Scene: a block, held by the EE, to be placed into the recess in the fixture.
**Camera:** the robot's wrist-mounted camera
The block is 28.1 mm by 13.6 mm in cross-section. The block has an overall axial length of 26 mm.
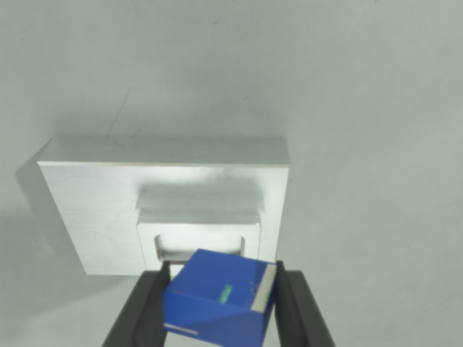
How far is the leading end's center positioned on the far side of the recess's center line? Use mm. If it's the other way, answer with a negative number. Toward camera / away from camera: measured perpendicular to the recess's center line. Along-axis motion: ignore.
-8.6

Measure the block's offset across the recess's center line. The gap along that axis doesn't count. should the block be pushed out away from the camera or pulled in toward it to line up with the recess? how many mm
pushed out away from the camera, 8.6 mm

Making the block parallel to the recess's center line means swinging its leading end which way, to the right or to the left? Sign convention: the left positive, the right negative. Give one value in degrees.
17

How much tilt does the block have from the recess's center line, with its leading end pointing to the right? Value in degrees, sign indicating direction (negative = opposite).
17

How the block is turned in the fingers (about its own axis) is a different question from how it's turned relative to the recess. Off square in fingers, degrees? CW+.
+4°

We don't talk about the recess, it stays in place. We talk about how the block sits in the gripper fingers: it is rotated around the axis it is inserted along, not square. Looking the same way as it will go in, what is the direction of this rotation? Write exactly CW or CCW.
CW

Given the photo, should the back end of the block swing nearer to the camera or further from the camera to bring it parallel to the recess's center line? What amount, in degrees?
24° further

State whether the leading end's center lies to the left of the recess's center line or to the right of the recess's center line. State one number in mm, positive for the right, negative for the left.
13.0

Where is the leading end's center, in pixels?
(236, 273)

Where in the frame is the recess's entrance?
(200, 250)

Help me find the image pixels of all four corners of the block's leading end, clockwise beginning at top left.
(197, 246), (280, 263), (275, 300), (196, 281)

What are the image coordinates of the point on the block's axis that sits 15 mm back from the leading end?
(222, 299)

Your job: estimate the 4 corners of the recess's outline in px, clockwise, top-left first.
(156, 235), (242, 236), (240, 263), (161, 263)

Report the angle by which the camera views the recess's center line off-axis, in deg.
53

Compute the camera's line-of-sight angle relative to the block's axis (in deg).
34

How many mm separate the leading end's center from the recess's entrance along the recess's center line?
15.4 mm

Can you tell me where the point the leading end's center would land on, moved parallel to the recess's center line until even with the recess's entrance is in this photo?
(235, 236)

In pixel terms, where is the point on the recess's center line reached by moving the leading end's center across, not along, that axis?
(197, 286)
